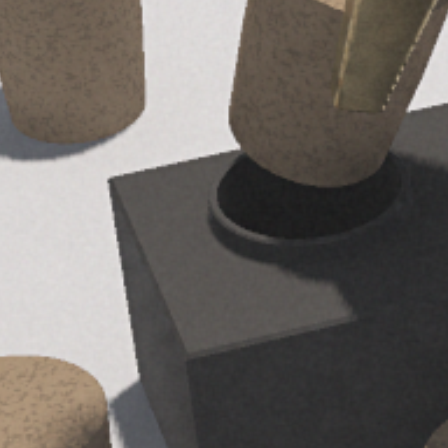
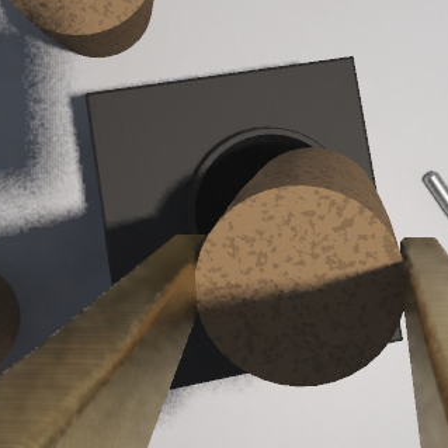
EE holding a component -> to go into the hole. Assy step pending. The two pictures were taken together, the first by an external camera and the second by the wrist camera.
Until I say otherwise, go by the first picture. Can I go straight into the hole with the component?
No. Swing the component's tail end 18° to the left and 10° away from the viewer, pivoting on its leading end. Move the component 1 mm to the left and 8 mm toward the viewer. Then push it straight in.
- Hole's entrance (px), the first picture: (309, 187)
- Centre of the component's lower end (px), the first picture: (308, 130)
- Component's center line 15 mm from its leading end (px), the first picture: (327, 68)
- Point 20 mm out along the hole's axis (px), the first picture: (298, 92)
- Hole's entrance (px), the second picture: (271, 209)
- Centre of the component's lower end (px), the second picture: (312, 214)
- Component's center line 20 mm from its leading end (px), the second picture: (307, 245)
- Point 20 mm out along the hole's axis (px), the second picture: (280, 207)
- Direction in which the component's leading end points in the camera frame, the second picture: [0.01, -0.17, 0.98]
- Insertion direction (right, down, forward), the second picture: [-0.18, 0.13, 0.97]
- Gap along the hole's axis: 7 mm
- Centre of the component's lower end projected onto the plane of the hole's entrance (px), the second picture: (308, 214)
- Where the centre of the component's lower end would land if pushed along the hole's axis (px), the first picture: (311, 162)
